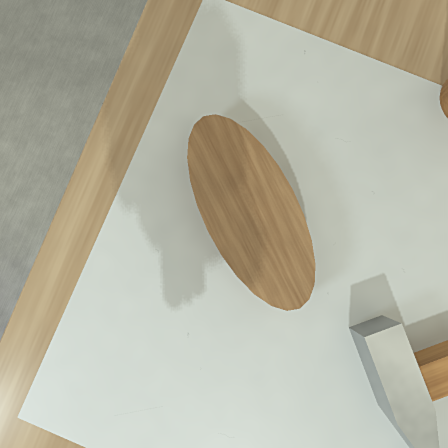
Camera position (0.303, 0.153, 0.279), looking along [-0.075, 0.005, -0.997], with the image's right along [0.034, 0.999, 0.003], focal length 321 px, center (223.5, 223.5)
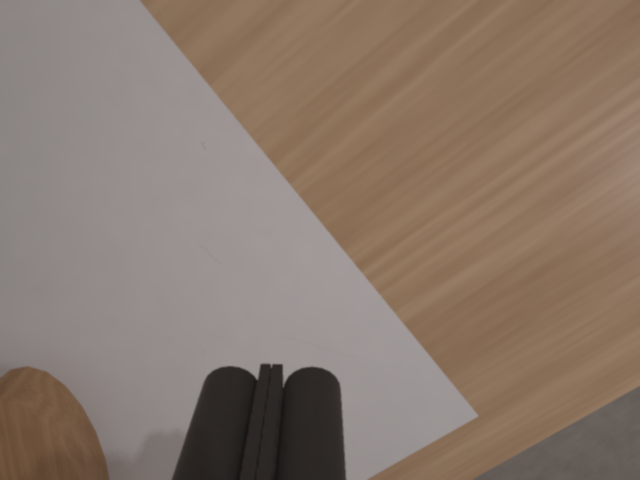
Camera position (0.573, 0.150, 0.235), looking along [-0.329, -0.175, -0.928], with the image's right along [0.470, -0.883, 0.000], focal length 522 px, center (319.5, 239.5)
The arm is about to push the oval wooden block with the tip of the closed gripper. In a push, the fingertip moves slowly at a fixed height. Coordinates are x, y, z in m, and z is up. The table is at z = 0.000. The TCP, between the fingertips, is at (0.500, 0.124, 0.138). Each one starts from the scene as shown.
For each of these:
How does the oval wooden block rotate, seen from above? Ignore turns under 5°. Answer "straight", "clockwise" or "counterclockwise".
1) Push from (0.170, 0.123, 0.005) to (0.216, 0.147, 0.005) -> straight
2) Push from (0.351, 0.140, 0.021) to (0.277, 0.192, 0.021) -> counterclockwise
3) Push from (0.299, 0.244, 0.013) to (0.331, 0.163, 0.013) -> clockwise
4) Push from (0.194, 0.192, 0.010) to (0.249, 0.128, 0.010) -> counterclockwise
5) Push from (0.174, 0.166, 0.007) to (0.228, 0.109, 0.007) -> counterclockwise
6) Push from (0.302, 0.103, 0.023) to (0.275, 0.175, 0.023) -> straight
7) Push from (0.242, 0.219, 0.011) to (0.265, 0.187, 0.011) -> straight
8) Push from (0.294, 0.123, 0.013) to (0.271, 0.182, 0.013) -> straight
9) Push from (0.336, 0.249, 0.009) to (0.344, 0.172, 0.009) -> clockwise
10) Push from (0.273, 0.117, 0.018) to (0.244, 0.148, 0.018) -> clockwise
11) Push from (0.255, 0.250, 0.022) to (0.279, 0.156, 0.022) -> straight
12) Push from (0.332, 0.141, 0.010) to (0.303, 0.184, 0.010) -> counterclockwise
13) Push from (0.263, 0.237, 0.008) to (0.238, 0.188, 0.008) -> counterclockwise
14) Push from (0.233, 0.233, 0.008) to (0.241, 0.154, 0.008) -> counterclockwise
